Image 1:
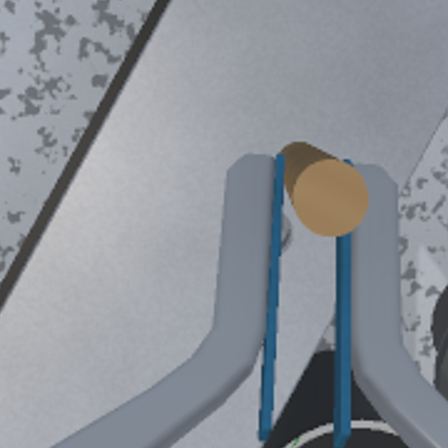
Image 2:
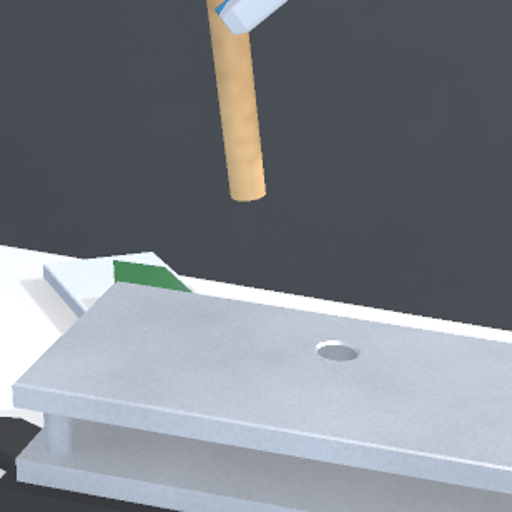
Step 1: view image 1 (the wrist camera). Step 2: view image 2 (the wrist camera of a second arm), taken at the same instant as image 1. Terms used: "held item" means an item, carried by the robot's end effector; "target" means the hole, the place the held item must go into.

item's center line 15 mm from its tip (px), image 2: x=238, y=105
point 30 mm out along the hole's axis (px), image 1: x=270, y=298
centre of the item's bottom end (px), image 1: x=299, y=163
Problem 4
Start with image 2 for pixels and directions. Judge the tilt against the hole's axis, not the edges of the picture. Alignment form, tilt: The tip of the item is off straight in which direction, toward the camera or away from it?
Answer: The tip is off straight by 3.2° away from the camera.
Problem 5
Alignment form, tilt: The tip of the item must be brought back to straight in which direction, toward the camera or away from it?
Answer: The tip must be brought back 3.2° toward the camera.
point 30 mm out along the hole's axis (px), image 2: x=353, y=189
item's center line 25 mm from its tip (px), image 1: x=309, y=174
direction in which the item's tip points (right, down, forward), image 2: [0.07, 0.85, 0.52]
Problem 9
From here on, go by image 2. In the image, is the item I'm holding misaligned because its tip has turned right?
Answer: Yes
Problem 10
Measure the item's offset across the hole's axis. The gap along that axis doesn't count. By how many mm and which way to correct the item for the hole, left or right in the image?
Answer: 17.6 mm right
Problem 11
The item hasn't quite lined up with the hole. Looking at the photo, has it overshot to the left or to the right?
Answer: It has overshot to the left.
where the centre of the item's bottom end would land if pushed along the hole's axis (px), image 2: x=240, y=346
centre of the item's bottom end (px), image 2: x=248, y=194
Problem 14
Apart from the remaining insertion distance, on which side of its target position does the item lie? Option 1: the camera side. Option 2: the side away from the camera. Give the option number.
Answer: 1
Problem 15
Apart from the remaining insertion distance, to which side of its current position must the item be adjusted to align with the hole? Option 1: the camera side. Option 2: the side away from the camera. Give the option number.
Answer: 2
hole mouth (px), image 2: x=337, y=350
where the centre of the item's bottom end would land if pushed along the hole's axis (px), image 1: x=290, y=125
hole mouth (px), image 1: x=266, y=233
